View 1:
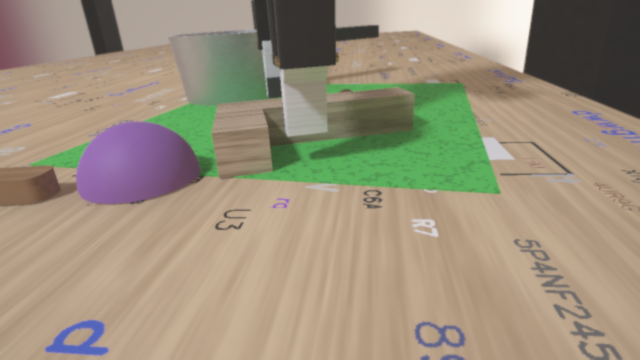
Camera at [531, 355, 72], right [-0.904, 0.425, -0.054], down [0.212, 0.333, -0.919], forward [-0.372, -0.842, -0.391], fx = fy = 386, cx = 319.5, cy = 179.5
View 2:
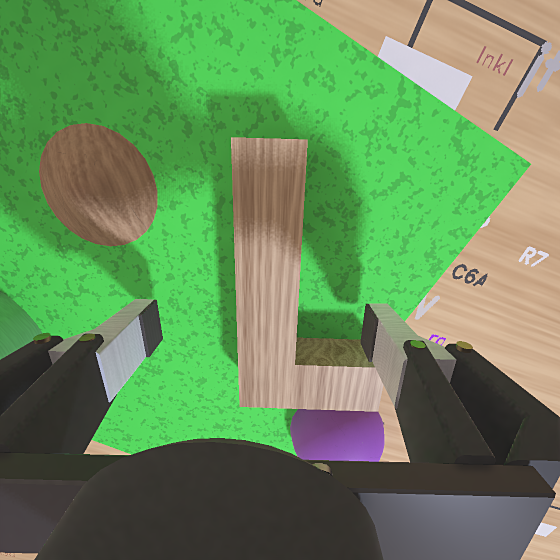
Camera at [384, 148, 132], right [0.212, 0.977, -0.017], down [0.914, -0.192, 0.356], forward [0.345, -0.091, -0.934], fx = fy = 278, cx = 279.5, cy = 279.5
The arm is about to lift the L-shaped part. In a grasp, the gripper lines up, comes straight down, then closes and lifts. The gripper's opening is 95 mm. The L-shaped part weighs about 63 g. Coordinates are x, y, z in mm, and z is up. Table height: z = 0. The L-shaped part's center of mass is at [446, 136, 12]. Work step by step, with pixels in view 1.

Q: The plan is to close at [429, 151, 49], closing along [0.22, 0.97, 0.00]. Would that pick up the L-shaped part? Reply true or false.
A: Open fingertips: [314, 53] and [355, 69]
Their height above the table: 49 mm
Way in: clear.
Between the pads: nothing. They close 25 mm short of it.
Answer: false
